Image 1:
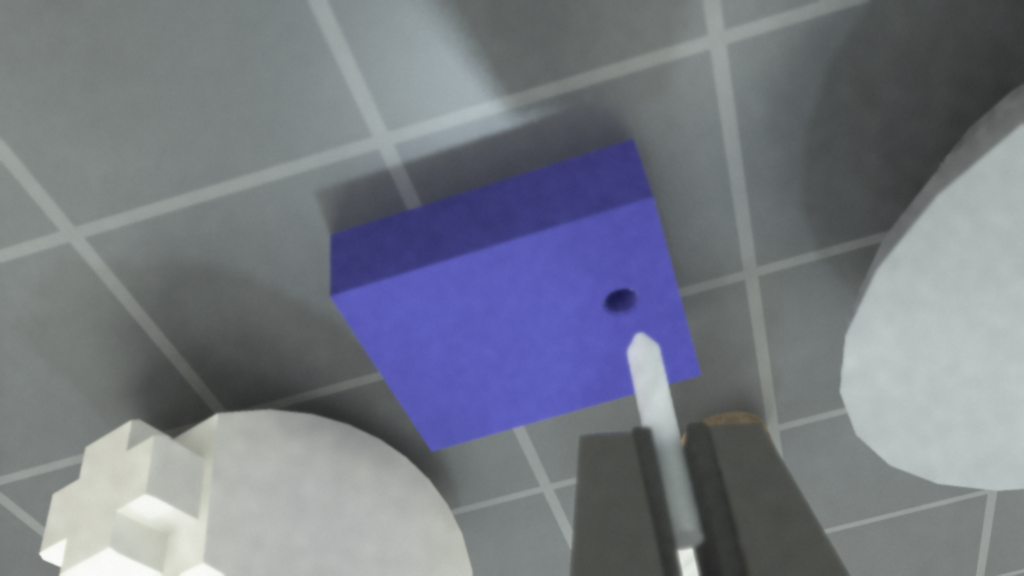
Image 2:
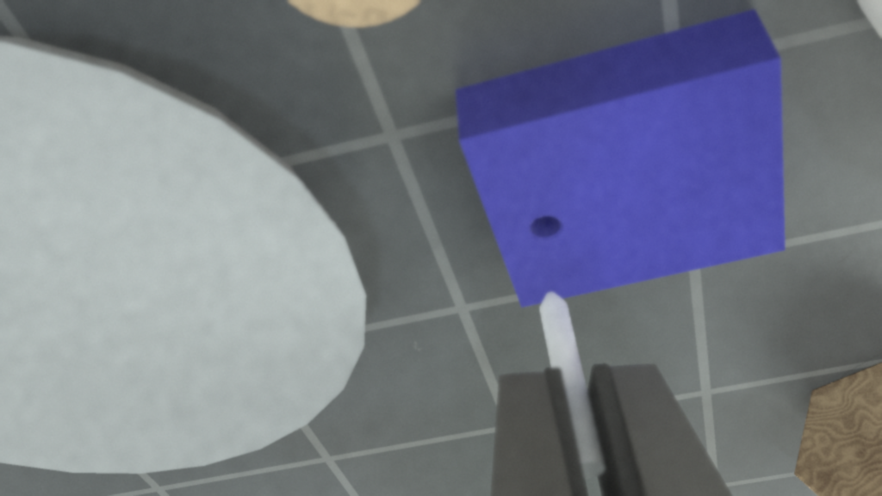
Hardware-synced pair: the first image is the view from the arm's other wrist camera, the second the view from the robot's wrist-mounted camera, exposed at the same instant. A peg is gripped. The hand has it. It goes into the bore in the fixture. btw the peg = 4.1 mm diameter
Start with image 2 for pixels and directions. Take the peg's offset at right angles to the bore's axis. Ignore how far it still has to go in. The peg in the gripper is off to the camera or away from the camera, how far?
Away from the camera, 4.0 mm.

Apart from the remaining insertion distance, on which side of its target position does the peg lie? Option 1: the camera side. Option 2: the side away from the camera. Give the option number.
2
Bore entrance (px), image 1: (621, 302)
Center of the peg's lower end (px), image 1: (640, 336)
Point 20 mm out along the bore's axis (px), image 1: (653, 418)
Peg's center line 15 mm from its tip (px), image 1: (661, 431)
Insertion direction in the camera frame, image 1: [-0.12, -0.71, 0.69]
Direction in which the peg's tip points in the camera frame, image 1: [-0.08, -0.72, 0.69]
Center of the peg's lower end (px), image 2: (550, 295)
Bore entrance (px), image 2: (545, 228)
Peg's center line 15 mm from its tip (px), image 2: (568, 377)
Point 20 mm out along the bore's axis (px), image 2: (562, 330)
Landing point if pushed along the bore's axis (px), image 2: (543, 247)
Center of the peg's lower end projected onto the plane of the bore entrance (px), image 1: (624, 281)
